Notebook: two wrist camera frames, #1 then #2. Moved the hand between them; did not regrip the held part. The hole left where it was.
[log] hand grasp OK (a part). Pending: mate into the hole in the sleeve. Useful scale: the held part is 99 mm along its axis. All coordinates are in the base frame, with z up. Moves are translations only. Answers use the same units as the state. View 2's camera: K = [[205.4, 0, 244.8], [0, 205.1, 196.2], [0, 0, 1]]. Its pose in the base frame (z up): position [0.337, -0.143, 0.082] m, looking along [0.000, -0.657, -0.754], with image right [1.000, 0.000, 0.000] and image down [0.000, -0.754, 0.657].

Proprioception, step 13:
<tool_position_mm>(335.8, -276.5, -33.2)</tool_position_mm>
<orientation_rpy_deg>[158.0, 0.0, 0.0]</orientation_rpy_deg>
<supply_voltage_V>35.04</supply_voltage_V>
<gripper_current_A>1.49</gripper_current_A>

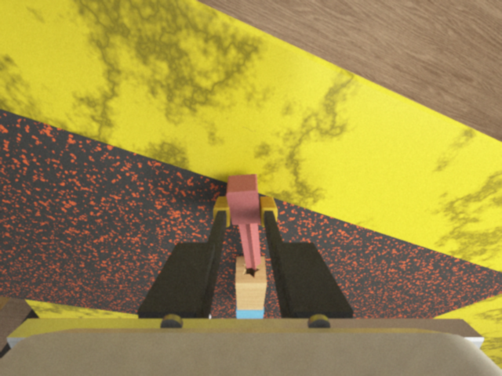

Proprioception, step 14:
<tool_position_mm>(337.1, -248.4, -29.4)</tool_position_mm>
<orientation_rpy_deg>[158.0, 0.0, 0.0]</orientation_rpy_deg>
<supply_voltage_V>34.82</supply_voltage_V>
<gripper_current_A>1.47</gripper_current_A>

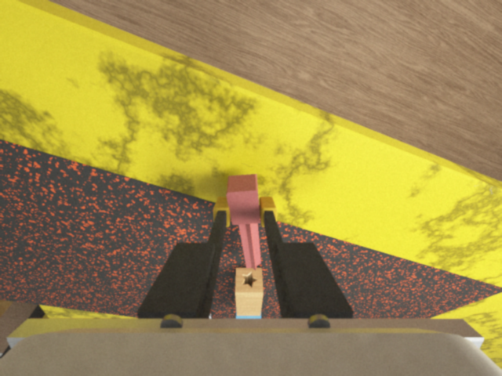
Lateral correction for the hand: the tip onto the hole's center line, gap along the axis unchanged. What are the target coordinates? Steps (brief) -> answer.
Now at (337.1, -248.4, -29.4)
Move by (-3.4, 0.0, -0.2)
x: 337.1 - 3.4 = 333.7
y: -248.4 + 0.0 = -248.4
z: -29.4 - 0.2 = -29.6
Final answer: (333.7, -248.4, -29.6)
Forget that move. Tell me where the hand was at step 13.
(335.8, -276.5, -33.2)
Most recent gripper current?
1.47 A
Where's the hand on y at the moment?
-248.4
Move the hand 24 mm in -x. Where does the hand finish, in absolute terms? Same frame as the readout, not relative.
(313.1, -248.4, -29.4)
